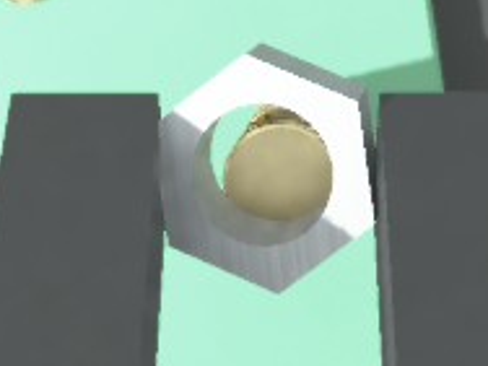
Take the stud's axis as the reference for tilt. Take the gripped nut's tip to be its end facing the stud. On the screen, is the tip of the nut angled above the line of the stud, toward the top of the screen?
Yes
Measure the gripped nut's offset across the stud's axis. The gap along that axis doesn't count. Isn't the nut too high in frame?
Yes
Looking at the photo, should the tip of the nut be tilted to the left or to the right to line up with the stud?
To the left.
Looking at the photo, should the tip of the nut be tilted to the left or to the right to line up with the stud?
To the left.
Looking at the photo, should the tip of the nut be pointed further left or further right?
It should be pointed further left.
